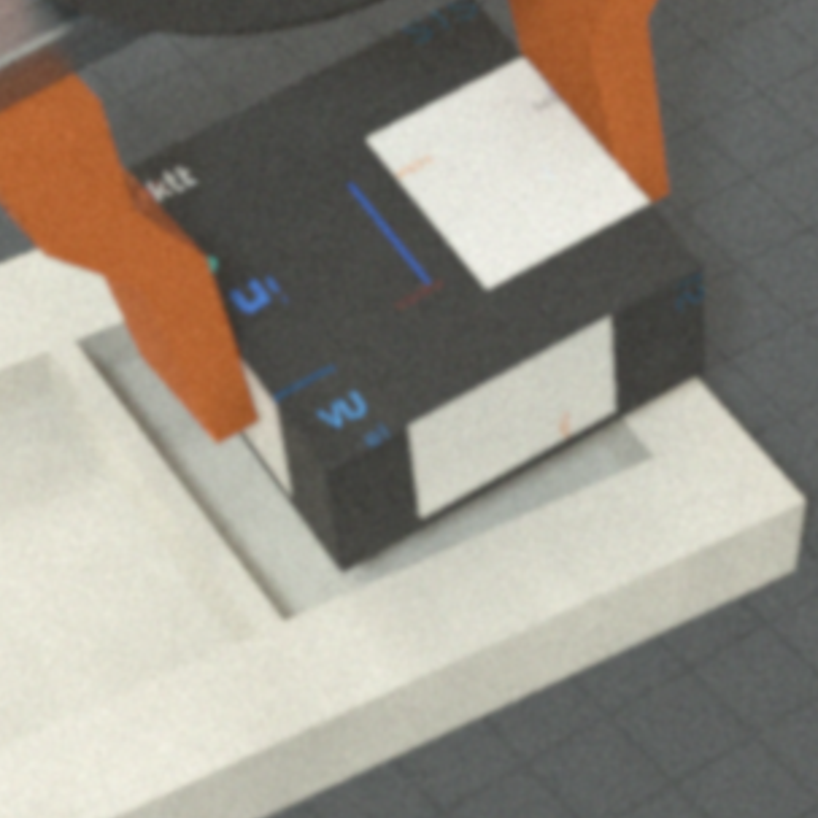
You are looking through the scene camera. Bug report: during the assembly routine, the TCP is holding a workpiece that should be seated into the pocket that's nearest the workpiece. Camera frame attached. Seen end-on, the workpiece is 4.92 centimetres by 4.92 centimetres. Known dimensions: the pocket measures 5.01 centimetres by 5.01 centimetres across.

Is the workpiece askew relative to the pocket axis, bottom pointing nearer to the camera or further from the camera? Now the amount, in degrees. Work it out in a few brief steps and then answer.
Bottom at [414, 330]
20 mm back along its center line: [401, 226]
If it were straight, that would be at [419, 208]
The difference has a component of 16.9 px nearer to the camera
At about 6.14 px/mm, that's 16.9 / 6.14 = 2.8 mm
Its top leans asin(2.8 / 20) = 8° that way, so its bottom points further from the camera
=> Further, 8°
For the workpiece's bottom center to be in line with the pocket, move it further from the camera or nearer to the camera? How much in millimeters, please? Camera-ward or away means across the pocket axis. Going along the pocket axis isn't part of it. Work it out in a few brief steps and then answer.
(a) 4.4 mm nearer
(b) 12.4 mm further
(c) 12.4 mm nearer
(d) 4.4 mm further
Bottom at [414, 330], pocket at [361, 398]
Gap along the axis ≈ 7.3 mm
Pushed straight in, it lands at [412, 373]
Its miss has a component of 26.8 px further from the camera
Scale that way ≈ 6.15 px/mm
Offset = 26.8 / 6.15 = 4.4 mm
=> a
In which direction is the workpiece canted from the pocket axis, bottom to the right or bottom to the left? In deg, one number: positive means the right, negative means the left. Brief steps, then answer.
Bottom at [414, 330]
20 mm back along its center line: [401, 226]
If it were straight, that would be at [419, 208]
The difference has a component of 17.9 px to the left
At about 8.82 px/mm, that's 17.9 / 8.82 = 2.0 mm
Its top leans asin(2.0 / 20) = 6° that way, so its bottom points to the right
=> +6
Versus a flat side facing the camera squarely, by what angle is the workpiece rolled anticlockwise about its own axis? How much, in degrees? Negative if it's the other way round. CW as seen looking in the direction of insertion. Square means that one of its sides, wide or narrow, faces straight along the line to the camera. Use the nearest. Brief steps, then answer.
Across its bottom, its midline runs from [233, 428] to [589, 236]
Square to the camera, that would run from [206, 356] to [621, 305]
So it's rolled about 26° anticlockwise
=> +26
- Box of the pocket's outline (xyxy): [73, 197, 655, 621]
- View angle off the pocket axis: 43°
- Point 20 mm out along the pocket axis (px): [365, 278]
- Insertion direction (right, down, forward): [-0.04, 0.69, 0.72]
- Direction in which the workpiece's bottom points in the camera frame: [0.06, 0.59, 0.81]
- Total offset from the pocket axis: 7.3 mm
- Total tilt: 10°
